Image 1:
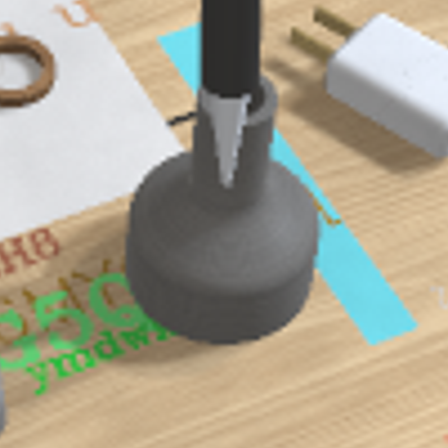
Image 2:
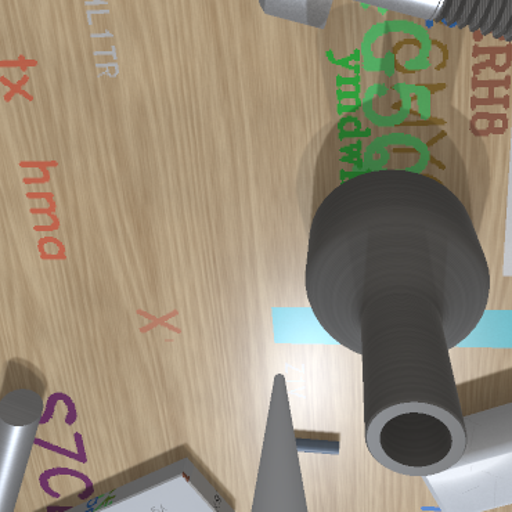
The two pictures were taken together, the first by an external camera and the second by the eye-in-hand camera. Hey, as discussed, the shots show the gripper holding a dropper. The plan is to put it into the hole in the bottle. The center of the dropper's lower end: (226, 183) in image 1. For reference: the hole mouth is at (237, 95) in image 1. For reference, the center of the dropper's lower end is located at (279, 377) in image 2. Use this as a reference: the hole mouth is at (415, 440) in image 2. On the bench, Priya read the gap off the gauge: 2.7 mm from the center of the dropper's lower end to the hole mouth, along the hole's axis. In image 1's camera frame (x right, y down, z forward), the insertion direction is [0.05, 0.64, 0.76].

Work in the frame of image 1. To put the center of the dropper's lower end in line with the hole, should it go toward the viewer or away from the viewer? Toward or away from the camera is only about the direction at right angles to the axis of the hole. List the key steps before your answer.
Image 1: tip at (226, 183), hole at (237, 95)
Image 2: tip at (279, 377), hole at (415, 440)
Let g be the gap along the axis, d the offset away from image 1's camera, and s the offset to the right in image 1
s ≈ -0.3 mm
In image 1 it looks -23.1 mm out along the axis: 0.68 g + 0.74 d = -23.1
In image 2 it looks -26.2 mm across the axis (right is positive): 0.78 d - 0.62 s = -26.2
Solving: g = 2.8 mm, d = -33.8 mm
Answer: Away
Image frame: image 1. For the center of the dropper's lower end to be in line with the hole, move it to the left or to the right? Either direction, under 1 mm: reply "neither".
neither
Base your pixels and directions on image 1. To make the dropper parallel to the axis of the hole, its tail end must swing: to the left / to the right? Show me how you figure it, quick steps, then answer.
Tip at (226, 183)
50 mm back along its center line: (230, 37)
If it were straight, that would be at (240, 51)
The difference has a component of 11.7 px to the left
At about 4.14 px/mm, that's 11.7 / 4.14 = 2.8 mm
Its tail end leans asin(2.8 / 50) = 3° that way, so its tip points to the right
Answer: Right
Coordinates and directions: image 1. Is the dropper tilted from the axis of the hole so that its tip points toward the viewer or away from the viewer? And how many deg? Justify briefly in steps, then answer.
Tip at (226, 183)
50 mm back along its center line: (230, 37)
If it were straight, that would be at (240, 51)
The difference has a component of 13.3 px away from the viewer
At about 2.97 px/mm, that's 13.3 / 2.97 = 4.5 mm
Its tail end leans asin(4.5 / 50) = 5° that way, so its tip points toward the viewer
Answer: 5° toward
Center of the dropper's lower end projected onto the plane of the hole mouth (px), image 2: (280, 368)
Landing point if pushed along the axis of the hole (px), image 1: (225, 190)
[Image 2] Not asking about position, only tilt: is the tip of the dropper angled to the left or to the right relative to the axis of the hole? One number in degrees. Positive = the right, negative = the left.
-6
